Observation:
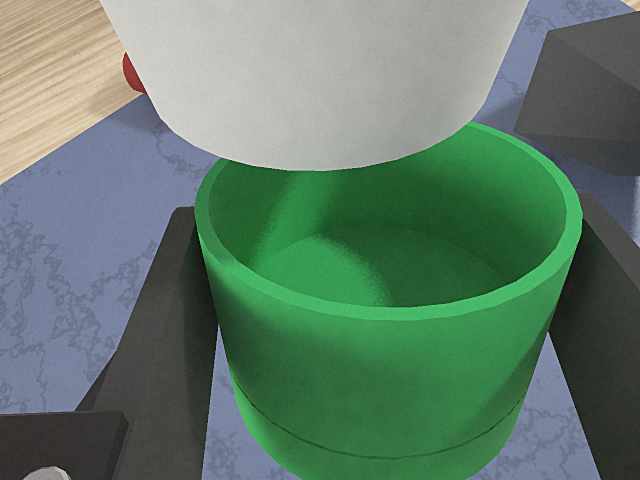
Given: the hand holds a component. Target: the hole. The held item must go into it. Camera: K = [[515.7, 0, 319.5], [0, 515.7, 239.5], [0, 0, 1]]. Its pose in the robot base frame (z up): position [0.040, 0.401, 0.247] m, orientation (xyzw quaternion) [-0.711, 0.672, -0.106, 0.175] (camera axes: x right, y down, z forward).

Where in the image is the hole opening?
(381, 184)

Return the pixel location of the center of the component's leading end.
(319, 63)

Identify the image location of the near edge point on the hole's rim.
(392, 307)

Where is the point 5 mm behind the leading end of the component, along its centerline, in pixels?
(318, 32)

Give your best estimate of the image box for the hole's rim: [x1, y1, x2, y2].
[208, 113, 566, 307]

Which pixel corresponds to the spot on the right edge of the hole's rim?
(557, 183)

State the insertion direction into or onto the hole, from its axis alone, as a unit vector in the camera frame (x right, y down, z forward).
[0.04, 0.79, 0.61]

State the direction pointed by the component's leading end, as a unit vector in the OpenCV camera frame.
[0.03, 0.68, 0.73]

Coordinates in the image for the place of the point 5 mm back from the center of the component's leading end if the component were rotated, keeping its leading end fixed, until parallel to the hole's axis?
(317, 30)

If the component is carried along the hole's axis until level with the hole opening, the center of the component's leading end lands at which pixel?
(322, 157)

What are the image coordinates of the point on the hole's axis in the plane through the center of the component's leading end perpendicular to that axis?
(385, 84)

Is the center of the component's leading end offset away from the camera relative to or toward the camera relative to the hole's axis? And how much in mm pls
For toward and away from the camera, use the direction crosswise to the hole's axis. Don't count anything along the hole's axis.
9.1 mm away

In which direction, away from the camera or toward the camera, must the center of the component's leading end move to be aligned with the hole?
Toward

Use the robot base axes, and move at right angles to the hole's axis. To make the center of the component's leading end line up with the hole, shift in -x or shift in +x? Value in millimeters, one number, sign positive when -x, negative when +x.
7.5

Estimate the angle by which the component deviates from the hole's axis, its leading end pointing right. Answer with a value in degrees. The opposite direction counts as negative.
-1

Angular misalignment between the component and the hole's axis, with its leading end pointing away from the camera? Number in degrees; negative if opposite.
10

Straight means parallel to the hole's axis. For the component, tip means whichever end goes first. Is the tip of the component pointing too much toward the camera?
No

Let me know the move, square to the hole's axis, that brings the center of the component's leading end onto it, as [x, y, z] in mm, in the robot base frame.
[-7.5, -10.2, 4.2]
